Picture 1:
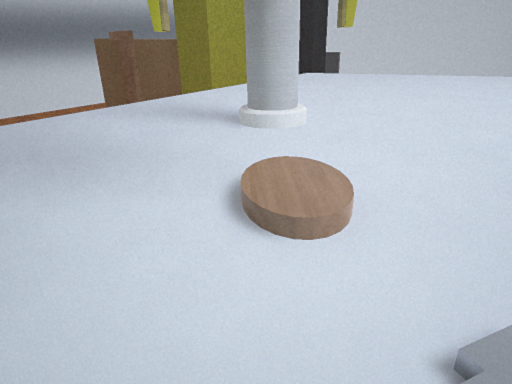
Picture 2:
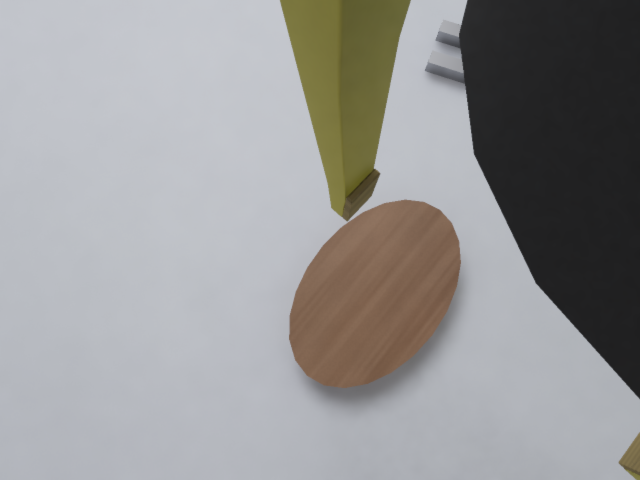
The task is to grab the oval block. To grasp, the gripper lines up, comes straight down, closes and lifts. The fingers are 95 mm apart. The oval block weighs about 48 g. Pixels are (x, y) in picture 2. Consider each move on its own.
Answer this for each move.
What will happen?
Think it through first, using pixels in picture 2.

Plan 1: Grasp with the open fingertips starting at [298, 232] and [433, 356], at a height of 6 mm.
Way in: clear.
The fingers overlap it by 8 mm from their tips.
Width at the pads: 70 mm
Once gripped, the pads press on it head-on.
Weight: about 48 g
Center of mass: [374, 290], 5 mm horizontally from the middle of where it's gripped
The pads can hold that.
Answer: It's held firmly, and lifts cleanly.

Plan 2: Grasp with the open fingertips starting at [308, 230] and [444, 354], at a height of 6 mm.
Way in: clear.
The fingers overlap it by 7 mm from their tips.
Width at the pads: 70 mm
Once gripped, the pads press on it head-on.
Weight: about 48 g
Center of mass: [374, 290], 2 mm horizontally from the middle of where it's gripped
The pads can hold that.
Answer: It's held firmly, and lifts cleanly.

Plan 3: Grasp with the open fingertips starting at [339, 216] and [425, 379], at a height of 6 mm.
Way in: clear.
The fingers overlap it by 8 mm from their tips.
Width at the pads: 75 mm
Once gripped, the pads press on it about 10° from head-on.
Weight: about 48 g
Center of mass: [374, 290], 2 mm horizontally from the middle of where it's gripped
The pads can hold that.
Answer: It's held firmly, and lifts cleanly.

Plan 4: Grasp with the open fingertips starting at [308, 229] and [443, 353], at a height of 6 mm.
Way in: clear.
The fingers overlap it by 8 mm from their tips.
Width at the pads: 70 mm
Once gripped, the pads press on it head-on.
Weight: about 48 g
Center of mass: [374, 290], 3 mm horizontally from the middle of where it's gripped
The pads can hold that.
Answer: It's held firmly, and lifts cleanly.

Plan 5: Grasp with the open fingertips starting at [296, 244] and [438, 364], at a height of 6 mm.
Way in: clear.
The fingers overlap it by 7 mm from their tips.
Width at the pads: 69 mm
Once gripped, the pads press on it about 5° from head-on.
Weight: about 48 g
Center of mass: [374, 290], 8 mm horizontally from the middle of where it's gripped
The pads can hold that.
Answer: It's held firmly, and lifts cleanly.

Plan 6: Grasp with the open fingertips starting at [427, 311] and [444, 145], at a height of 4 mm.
Way in: a finger hits the oval block at [421, 309].
Answer: A finger hits the oval block on the way in.
